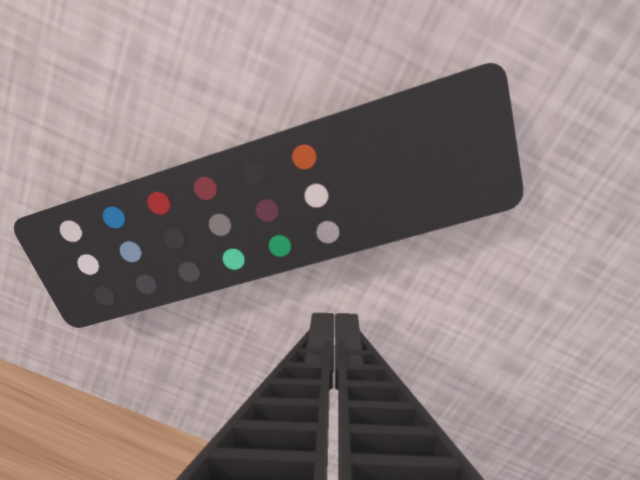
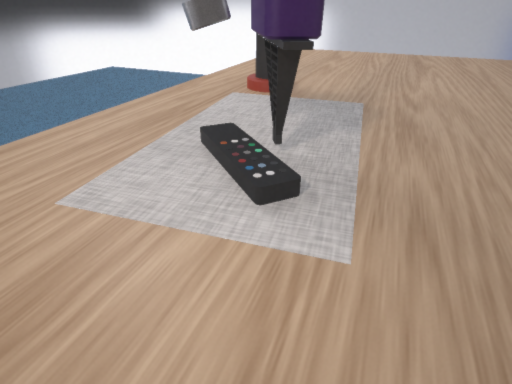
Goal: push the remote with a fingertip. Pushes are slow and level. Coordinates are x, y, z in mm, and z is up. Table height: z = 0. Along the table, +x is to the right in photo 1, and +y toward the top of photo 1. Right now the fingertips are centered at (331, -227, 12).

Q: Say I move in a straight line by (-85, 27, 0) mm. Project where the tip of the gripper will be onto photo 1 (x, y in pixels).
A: (89, 247)

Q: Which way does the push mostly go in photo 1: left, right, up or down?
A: left

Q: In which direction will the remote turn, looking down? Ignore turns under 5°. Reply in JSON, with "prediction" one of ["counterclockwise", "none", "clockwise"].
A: {"prediction": "clockwise"}
